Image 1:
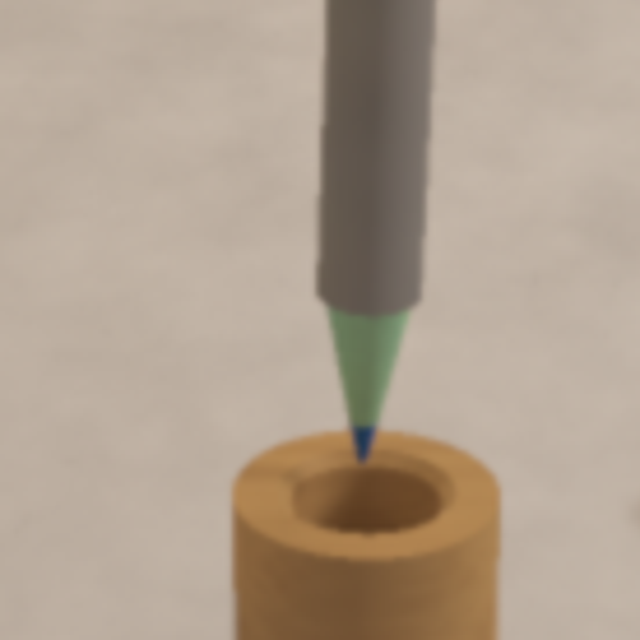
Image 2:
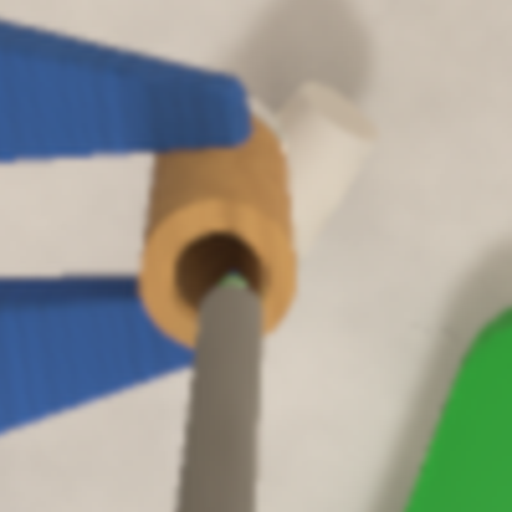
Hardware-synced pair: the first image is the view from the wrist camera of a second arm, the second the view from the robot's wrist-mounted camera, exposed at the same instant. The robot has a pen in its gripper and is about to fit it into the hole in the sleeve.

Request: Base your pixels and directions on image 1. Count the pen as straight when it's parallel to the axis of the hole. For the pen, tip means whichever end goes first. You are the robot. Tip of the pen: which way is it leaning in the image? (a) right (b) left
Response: b
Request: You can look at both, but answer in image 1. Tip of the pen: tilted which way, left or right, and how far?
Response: 2° to the left
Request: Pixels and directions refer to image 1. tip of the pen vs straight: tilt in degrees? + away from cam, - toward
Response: +2°
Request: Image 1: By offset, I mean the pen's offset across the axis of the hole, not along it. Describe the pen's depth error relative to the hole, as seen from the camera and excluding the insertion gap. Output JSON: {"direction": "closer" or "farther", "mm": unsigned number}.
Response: {"direction": "farther", "mm": 2.0}
